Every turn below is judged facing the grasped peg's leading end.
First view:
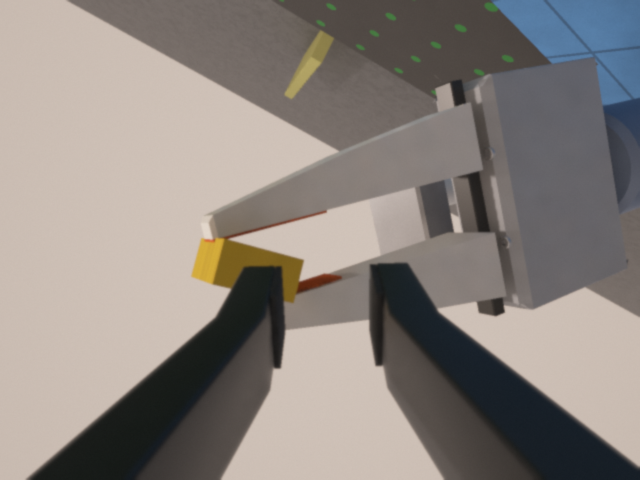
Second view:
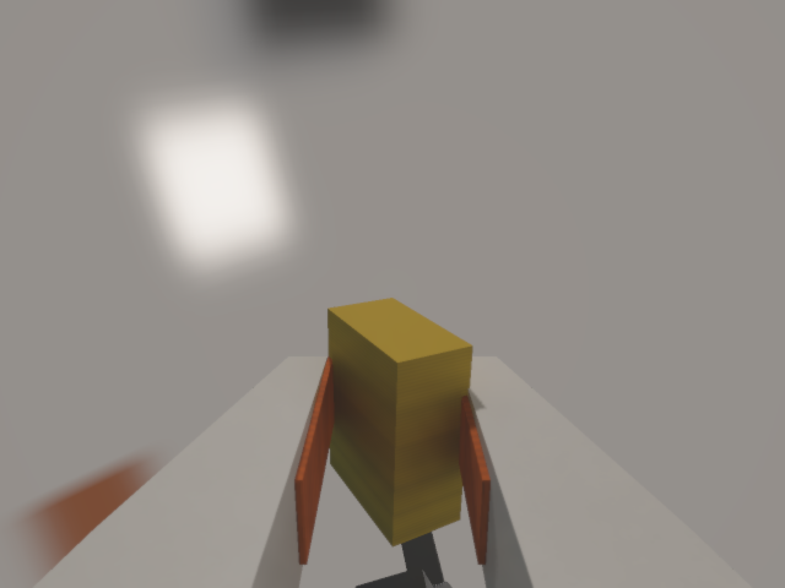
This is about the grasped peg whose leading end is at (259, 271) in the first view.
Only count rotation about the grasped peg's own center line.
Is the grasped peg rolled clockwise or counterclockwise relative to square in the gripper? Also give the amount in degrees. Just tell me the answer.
29 degrees clockwise
